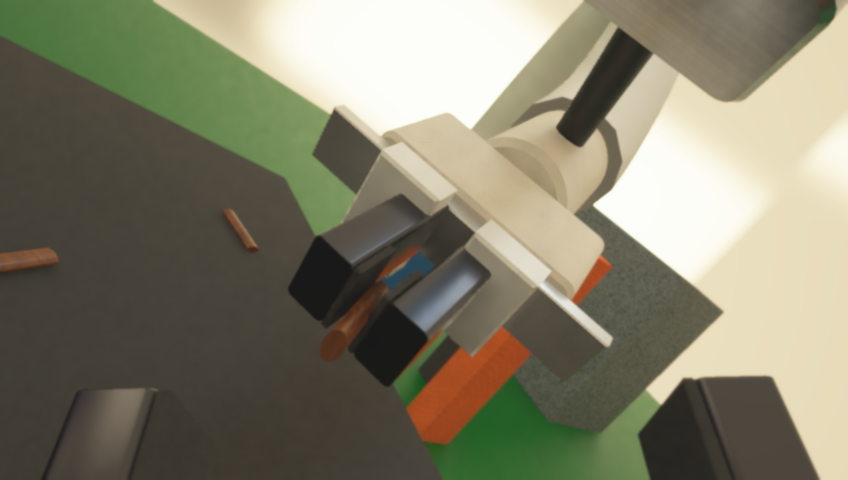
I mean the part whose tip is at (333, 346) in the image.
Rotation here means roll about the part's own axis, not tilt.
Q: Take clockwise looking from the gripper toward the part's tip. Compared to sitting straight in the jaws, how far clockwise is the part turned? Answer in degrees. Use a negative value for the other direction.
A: 7
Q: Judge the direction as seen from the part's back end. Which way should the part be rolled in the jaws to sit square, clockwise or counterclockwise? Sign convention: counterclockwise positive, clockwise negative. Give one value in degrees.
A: 7
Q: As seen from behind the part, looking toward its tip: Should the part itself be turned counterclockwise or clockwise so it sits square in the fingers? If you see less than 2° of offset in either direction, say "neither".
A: counterclockwise
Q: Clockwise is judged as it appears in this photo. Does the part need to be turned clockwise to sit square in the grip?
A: yes
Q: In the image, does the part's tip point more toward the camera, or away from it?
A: toward
